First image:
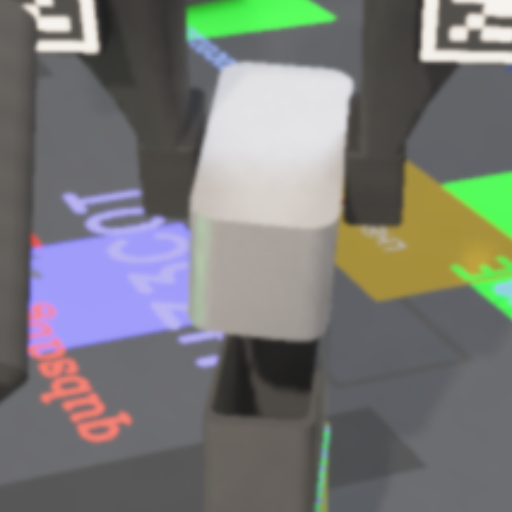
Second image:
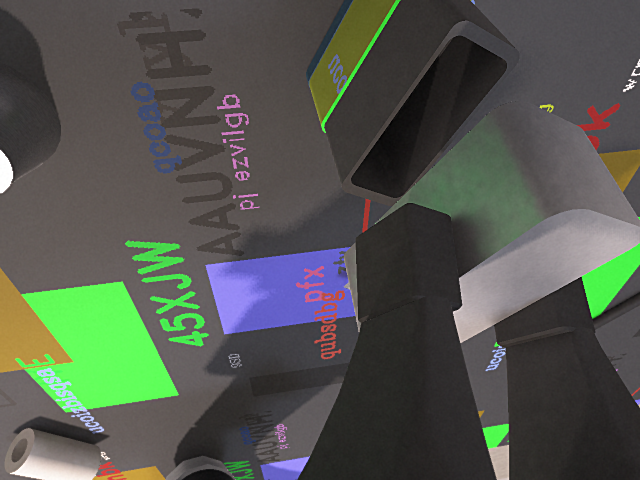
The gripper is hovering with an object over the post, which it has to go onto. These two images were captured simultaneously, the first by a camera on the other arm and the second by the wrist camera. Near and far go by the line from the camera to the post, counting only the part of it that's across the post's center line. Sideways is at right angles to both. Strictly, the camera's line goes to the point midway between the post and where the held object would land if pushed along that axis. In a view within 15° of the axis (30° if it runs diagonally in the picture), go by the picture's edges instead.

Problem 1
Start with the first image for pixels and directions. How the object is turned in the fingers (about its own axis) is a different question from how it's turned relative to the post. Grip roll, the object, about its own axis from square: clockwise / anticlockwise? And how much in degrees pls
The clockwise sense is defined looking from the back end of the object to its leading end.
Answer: 0 degrees
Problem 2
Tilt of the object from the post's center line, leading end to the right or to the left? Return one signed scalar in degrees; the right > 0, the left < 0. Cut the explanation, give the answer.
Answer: -3
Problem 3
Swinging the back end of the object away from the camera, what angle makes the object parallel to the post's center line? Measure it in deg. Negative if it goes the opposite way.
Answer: 9
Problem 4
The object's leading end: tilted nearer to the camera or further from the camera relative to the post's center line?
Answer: Further
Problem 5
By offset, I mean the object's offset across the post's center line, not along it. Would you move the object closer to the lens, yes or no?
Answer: No
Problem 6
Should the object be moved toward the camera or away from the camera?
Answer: away from the camera
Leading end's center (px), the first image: (268, 248)
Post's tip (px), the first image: (269, 357)
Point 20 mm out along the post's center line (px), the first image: (271, 252)
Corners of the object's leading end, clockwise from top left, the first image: (218, 165), (343, 176), (326, 345), (182, 330)
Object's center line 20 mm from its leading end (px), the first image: (275, 142)
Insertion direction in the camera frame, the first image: [0.03, 0.90, 0.44]
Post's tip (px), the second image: (423, 128)
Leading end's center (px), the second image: (448, 204)
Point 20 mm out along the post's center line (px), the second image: (455, 187)
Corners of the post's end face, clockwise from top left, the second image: (460, 15), (525, 54), (396, 208), (337, 189)
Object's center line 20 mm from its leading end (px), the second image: (483, 297)
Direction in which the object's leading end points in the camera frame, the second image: [-0.15, -0.83, 0.54]
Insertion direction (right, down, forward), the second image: [-0.16, -0.73, 0.66]
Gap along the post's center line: 22 mm
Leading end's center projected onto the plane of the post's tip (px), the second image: (414, 137)
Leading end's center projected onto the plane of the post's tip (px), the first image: (267, 365)
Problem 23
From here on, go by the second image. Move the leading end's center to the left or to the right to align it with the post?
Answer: Right
